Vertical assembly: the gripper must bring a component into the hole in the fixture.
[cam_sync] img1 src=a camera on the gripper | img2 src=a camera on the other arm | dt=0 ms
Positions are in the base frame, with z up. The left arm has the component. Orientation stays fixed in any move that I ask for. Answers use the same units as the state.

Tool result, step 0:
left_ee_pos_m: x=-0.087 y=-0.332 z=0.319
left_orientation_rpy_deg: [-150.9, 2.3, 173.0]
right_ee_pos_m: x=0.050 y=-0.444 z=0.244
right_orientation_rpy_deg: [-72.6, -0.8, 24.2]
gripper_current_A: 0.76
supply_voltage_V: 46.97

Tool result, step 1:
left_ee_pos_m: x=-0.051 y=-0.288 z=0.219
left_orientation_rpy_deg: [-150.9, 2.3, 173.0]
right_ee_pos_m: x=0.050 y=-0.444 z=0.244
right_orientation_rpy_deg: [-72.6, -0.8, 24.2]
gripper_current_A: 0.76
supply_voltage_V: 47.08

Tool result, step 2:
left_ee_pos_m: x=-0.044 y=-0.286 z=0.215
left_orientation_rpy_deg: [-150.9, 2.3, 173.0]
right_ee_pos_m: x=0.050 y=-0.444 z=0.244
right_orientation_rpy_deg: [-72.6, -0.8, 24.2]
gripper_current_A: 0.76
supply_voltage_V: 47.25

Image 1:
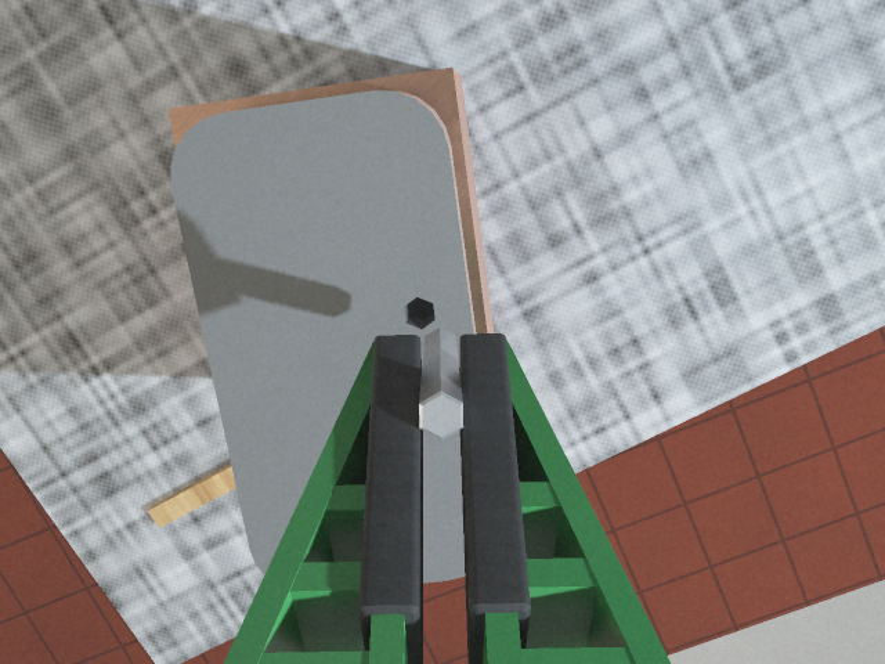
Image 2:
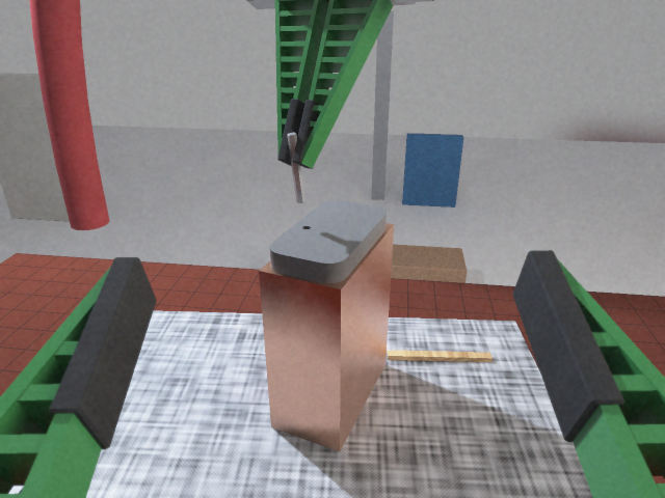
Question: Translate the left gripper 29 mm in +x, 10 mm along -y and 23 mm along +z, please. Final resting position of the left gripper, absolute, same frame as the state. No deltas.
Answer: x=-0.015 y=-0.296 z=0.238
